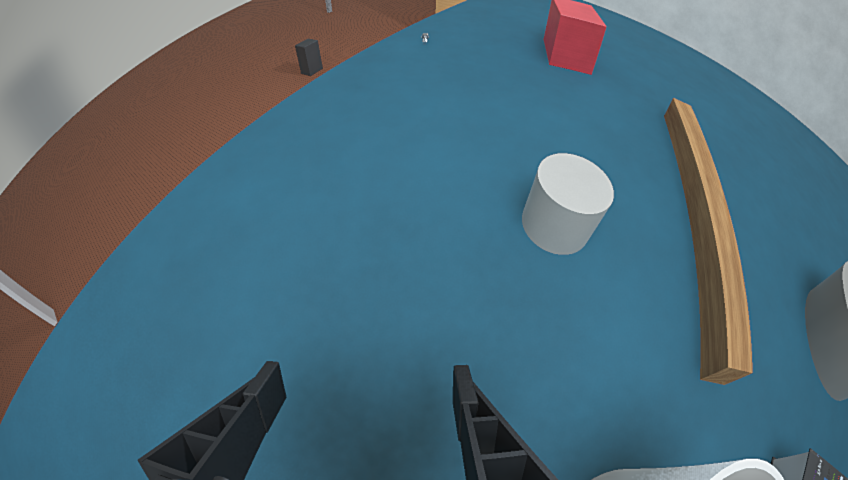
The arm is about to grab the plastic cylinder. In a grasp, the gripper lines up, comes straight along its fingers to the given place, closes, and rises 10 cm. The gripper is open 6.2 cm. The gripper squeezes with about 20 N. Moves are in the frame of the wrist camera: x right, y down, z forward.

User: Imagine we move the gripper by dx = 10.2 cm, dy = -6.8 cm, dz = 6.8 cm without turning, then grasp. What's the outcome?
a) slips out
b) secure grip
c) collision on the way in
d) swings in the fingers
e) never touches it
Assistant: b

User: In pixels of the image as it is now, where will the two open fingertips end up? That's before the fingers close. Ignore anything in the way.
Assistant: [516, 208] and [613, 210]

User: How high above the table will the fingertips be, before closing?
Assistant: 2.5 cm
